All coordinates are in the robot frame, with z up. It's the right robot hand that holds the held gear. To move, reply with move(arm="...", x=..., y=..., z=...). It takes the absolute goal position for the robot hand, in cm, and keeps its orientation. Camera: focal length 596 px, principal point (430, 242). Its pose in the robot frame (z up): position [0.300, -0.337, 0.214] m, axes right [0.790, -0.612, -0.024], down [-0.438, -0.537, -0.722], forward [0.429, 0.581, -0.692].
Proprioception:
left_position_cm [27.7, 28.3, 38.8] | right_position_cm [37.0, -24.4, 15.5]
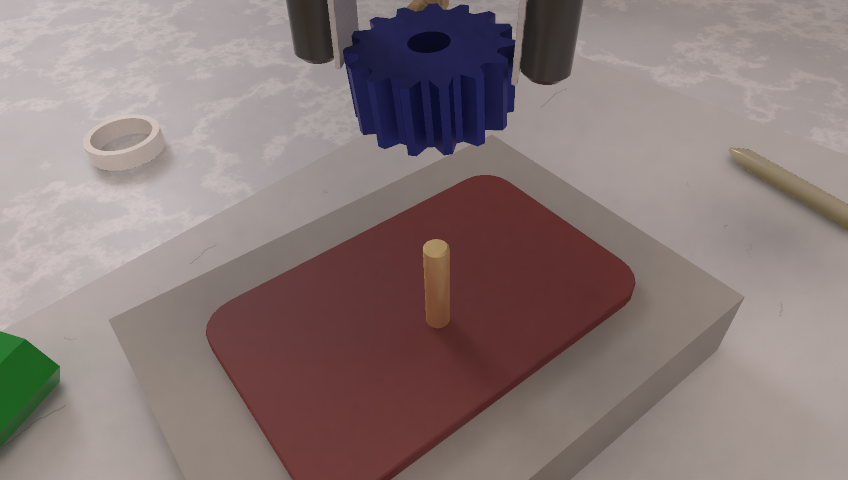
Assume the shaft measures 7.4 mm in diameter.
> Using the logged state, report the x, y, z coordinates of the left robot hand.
[27.7, 28.3, 38.8]
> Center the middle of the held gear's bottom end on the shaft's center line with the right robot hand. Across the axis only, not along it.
move(arm="right", x=37.0, y=-24.3, z=15.5)
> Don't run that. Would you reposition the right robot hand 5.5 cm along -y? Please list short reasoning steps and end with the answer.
Now at [37.0, -24.4, 15.5]
Move by [0.0, -5.5, 0.0]
x: 37.0 + 0.0 = 37.0
y: -24.4 - 5.5 = -29.9
z: 15.5 + 0.0 = 15.5
So: move(arm="right", x=37.0, y=-29.9, z=15.5)
